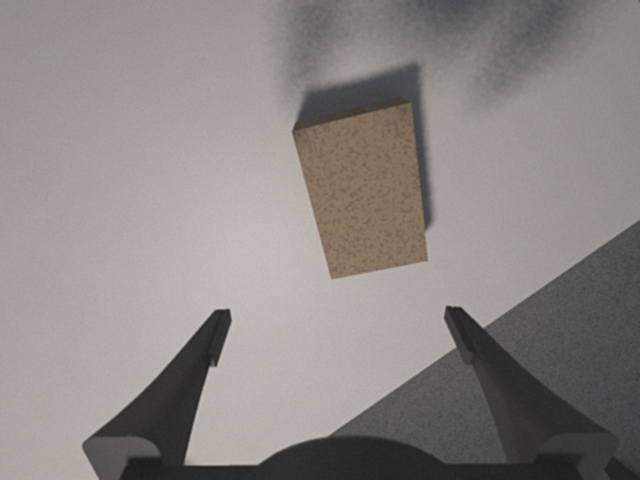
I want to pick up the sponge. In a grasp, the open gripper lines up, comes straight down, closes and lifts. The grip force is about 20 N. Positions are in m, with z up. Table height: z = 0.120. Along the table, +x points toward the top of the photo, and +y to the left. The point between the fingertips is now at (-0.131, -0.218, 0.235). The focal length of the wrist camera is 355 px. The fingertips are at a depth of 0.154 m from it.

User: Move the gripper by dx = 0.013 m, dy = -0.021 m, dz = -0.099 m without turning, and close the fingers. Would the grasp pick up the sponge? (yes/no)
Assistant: yes

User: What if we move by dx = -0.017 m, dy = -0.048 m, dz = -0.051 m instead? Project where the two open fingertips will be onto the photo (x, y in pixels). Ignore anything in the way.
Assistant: (337, 280) and (496, 278)

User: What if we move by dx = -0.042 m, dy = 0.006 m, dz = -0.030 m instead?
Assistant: (241, 337) and (404, 335)
